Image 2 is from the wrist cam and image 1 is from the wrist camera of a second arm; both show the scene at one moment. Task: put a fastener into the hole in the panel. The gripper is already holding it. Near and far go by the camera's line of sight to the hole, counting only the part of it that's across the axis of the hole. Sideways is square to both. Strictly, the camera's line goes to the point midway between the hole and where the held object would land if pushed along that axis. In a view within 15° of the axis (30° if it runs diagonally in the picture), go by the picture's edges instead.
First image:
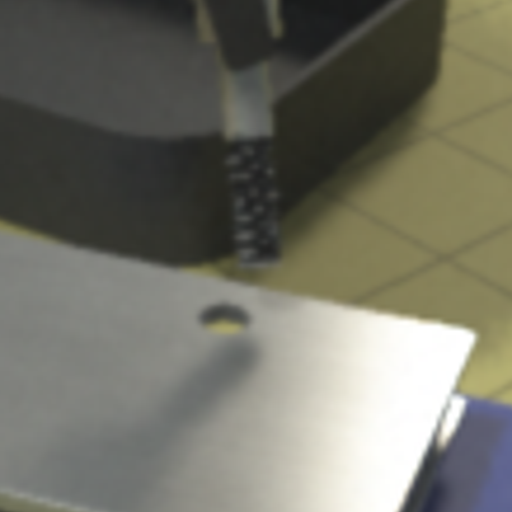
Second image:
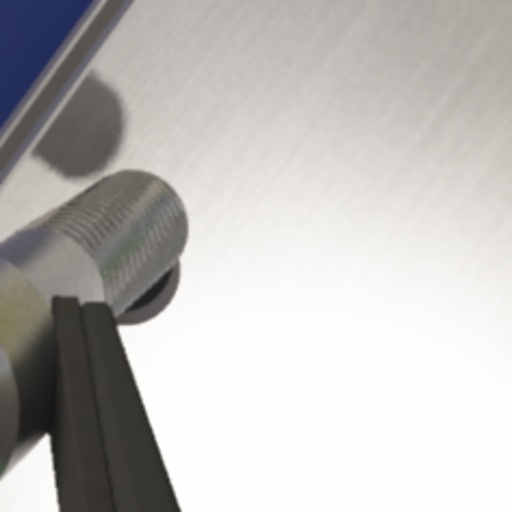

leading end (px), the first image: (260, 264)
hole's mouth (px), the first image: (225, 318)
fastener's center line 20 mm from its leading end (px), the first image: (251, 160)
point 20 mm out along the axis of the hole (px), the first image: (226, 230)
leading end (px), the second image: (138, 221)
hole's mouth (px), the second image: (124, 269)
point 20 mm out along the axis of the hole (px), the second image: (155, 333)
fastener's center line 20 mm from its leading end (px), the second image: (65, 275)
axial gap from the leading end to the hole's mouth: 11.4 mm
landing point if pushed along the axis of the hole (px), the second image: (121, 192)
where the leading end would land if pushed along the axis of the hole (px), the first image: (259, 313)
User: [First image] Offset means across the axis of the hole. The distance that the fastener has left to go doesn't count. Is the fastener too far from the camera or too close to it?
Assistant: Too far from the camera, by 2.5 mm.
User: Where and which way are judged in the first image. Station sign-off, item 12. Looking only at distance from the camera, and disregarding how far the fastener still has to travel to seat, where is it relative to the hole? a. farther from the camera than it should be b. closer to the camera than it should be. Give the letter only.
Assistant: a
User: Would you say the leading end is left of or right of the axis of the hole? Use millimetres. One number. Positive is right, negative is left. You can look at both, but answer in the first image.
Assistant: 7.1
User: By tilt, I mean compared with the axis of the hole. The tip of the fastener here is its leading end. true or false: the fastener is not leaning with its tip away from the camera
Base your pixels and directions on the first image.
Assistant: true
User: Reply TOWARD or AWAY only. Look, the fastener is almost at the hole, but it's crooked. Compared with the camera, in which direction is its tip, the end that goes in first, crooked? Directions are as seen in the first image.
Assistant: TOWARD
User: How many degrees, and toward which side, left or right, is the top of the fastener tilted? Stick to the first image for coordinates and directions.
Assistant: 7.2 degrees, left
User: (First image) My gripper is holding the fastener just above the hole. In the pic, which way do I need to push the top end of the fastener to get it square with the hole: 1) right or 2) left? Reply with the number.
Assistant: 1
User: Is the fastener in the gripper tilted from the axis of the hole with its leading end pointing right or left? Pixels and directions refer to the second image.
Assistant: right
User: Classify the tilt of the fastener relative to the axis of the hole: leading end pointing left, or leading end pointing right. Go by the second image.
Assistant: right
